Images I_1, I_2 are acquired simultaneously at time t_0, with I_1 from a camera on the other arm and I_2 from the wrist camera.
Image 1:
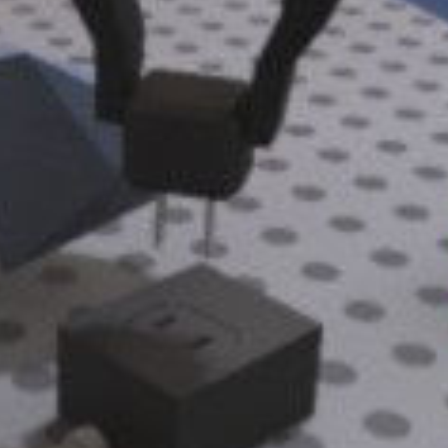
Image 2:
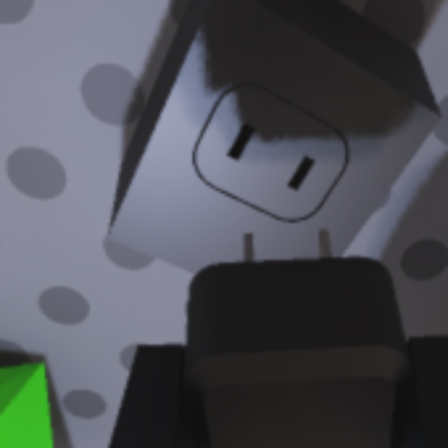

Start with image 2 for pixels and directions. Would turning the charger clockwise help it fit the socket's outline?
Yes.

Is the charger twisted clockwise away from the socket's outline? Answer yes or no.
No

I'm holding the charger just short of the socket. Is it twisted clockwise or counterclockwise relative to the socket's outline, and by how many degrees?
Counterclockwise, 31 degrees.

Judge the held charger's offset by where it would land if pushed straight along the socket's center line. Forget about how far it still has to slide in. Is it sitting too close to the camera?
No

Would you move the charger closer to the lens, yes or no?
Yes

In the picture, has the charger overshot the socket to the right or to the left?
It has overshot to the right.

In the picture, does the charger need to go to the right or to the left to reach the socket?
It needs to go to the left.

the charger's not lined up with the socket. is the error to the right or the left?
to the right
